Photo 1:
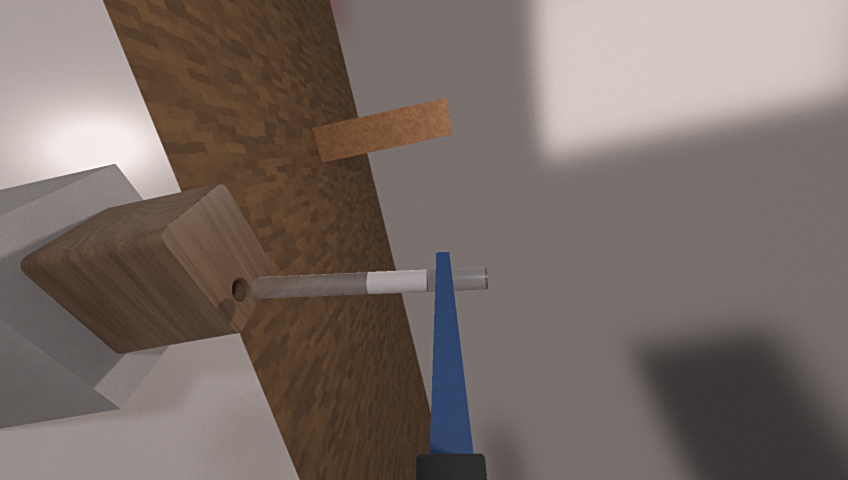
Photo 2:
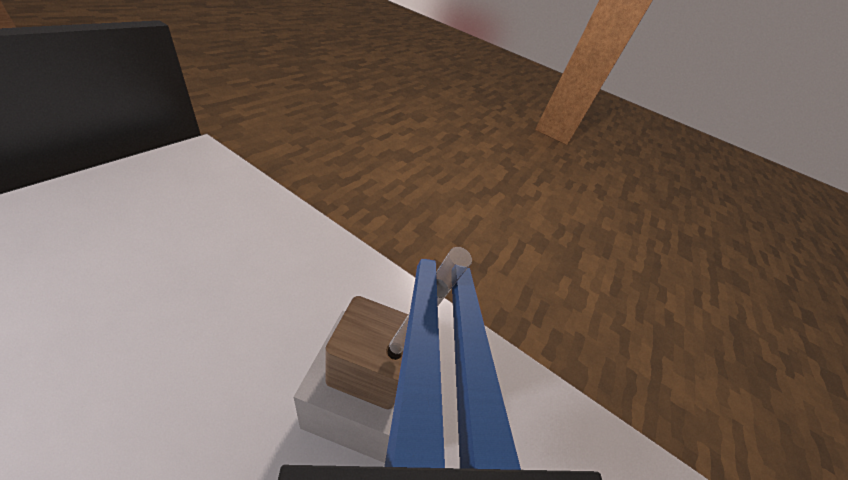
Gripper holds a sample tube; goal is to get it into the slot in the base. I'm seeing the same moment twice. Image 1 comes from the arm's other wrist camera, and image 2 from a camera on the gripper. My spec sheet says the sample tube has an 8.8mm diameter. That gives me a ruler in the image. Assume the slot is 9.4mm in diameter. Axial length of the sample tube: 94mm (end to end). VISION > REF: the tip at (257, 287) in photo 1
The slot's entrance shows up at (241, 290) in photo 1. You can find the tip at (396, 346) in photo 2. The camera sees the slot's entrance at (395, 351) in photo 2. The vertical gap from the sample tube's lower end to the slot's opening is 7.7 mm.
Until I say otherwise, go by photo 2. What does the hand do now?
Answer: Tilt the sample tube's back end 7 degrees left and 4 degrees farther from the camera, pivoting on its tip. Shift the sample tube 0.6 mm farther from the camera. Then slide it straight in.
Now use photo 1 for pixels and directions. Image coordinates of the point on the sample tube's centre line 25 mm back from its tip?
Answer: (316, 285)
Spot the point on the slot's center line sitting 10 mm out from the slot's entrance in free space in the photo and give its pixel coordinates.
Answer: (263, 286)
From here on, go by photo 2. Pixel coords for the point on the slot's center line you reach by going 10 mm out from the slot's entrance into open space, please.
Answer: (397, 343)
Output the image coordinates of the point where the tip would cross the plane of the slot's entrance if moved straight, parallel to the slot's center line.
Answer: (394, 352)
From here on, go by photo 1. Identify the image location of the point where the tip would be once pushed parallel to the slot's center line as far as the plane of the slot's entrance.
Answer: (240, 291)
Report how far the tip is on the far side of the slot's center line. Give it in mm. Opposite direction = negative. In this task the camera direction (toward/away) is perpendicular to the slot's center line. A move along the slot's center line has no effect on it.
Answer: -0.6
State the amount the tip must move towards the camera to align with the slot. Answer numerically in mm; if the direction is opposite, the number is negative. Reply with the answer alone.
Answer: -0.6
